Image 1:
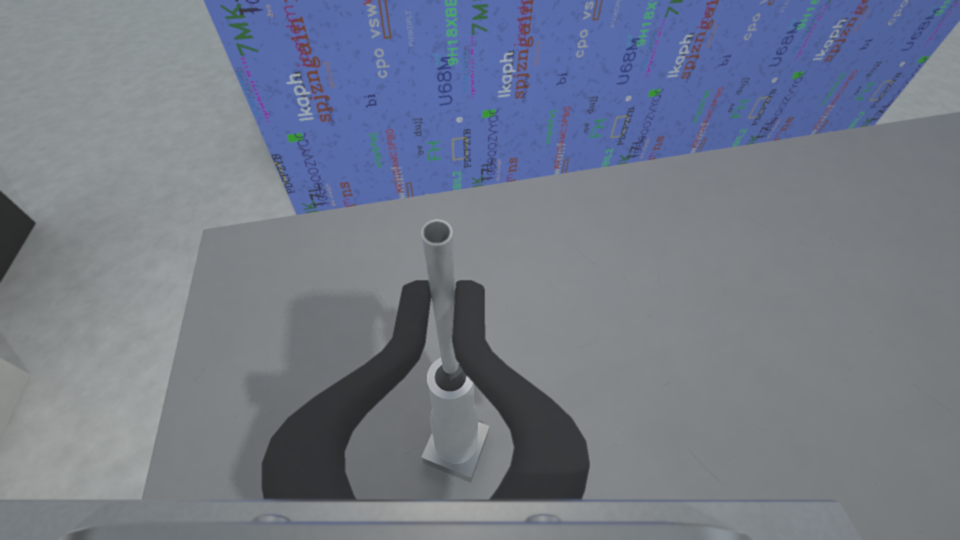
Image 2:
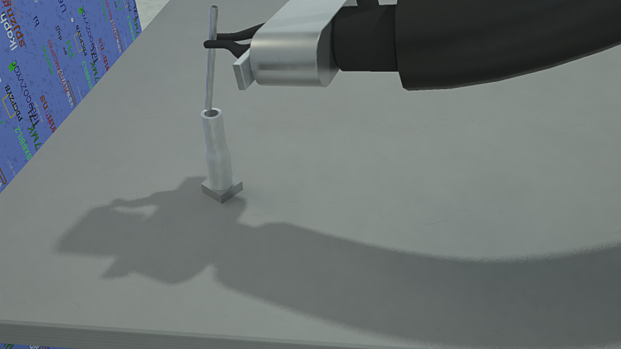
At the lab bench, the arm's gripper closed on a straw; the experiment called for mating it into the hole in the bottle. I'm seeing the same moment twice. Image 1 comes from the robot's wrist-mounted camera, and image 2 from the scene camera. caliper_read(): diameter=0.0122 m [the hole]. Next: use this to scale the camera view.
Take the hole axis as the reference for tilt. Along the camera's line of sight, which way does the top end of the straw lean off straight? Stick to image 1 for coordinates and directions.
Toward the camera
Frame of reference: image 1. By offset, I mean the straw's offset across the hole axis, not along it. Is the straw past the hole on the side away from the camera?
Yes
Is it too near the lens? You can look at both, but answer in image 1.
No
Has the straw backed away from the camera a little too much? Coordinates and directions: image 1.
Yes
